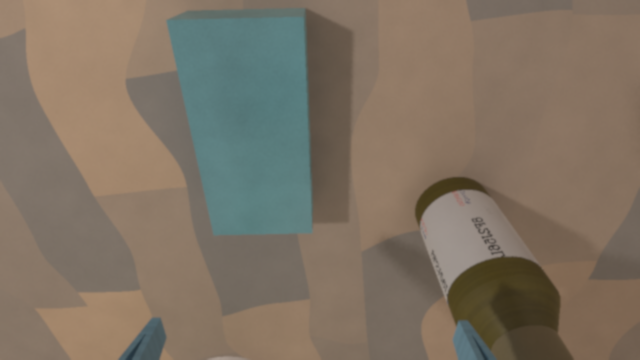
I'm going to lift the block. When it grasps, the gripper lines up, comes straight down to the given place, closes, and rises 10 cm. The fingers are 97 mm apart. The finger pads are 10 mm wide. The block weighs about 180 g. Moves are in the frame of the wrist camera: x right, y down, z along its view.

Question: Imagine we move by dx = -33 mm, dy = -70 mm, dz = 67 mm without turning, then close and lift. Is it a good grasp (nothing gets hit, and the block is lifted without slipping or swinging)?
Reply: Yes
